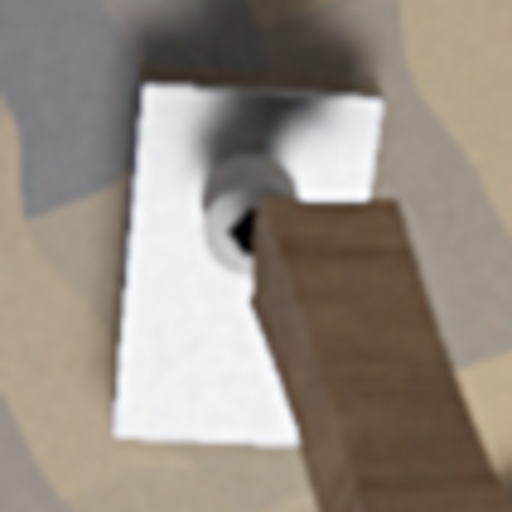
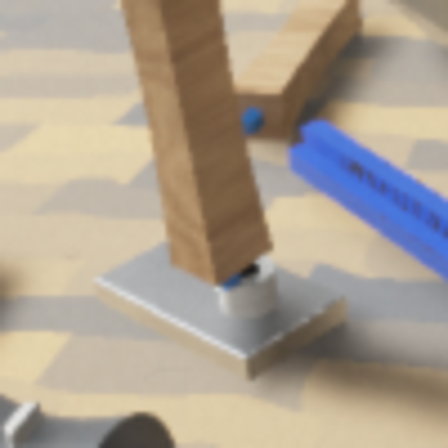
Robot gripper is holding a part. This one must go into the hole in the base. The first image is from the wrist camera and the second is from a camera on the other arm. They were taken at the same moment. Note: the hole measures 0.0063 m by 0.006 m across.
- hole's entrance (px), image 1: [255, 233]
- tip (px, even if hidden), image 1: [311, 222]
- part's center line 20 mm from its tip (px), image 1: [347, 328]
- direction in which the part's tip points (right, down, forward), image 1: [-0.05, -0.45, 0.89]
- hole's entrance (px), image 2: [245, 269]
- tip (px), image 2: [228, 284]
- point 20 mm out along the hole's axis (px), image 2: [231, 174]
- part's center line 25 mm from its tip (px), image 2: [203, 167]
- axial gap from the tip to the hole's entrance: 0 mm
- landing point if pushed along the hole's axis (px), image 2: [228, 286]
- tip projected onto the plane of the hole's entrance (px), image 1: [311, 221]

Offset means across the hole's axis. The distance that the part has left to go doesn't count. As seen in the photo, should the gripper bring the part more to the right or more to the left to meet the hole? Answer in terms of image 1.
It should bring it more to the left.

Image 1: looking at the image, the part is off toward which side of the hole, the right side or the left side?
the right side

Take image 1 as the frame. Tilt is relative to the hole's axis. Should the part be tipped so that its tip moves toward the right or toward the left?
Its tip should move toward the right.

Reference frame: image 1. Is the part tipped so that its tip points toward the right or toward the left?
Its tip points toward the left.
